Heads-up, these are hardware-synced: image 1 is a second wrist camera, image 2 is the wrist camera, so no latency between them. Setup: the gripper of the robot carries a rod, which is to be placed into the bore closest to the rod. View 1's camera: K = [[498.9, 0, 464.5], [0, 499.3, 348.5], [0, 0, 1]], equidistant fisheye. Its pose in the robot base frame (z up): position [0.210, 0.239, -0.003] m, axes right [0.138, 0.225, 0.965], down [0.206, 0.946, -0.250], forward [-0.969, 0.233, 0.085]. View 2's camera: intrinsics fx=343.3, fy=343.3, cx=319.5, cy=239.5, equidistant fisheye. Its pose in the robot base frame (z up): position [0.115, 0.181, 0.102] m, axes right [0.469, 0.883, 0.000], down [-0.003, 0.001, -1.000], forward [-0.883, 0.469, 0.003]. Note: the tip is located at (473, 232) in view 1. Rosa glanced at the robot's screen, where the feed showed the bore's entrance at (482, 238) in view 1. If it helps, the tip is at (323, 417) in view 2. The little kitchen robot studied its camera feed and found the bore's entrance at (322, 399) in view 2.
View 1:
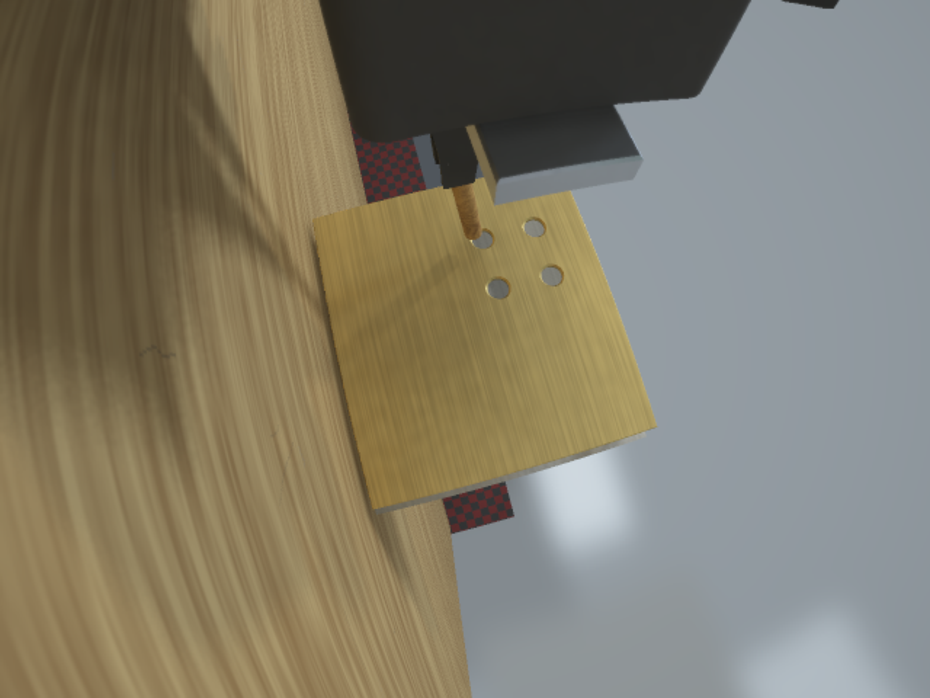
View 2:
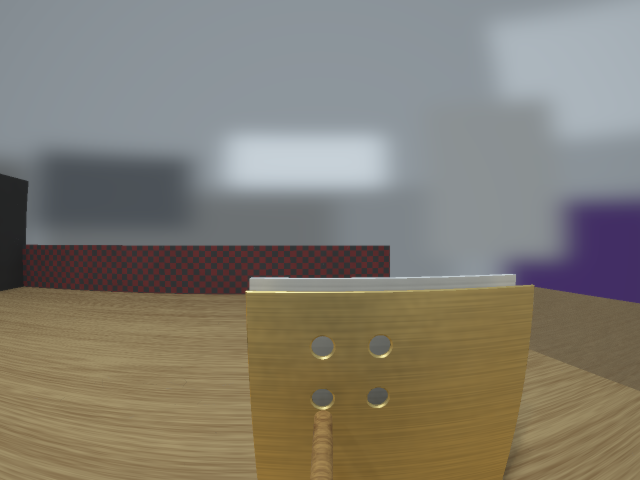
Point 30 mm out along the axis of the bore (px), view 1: (486, 202)
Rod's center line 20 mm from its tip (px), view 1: (467, 208)
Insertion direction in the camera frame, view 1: [-0.02, 0.26, 0.96]
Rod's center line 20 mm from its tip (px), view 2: (322, 449)
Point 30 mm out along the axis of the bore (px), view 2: (323, 435)
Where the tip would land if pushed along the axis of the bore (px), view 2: (323, 408)
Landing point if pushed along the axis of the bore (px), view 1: (472, 241)
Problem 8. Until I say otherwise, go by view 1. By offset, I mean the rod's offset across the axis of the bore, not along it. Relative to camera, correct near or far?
Far
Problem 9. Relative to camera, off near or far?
Near
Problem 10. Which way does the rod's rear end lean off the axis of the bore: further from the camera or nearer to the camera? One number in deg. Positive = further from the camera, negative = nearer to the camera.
-1
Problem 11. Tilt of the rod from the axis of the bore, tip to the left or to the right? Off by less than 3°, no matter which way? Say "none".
Right
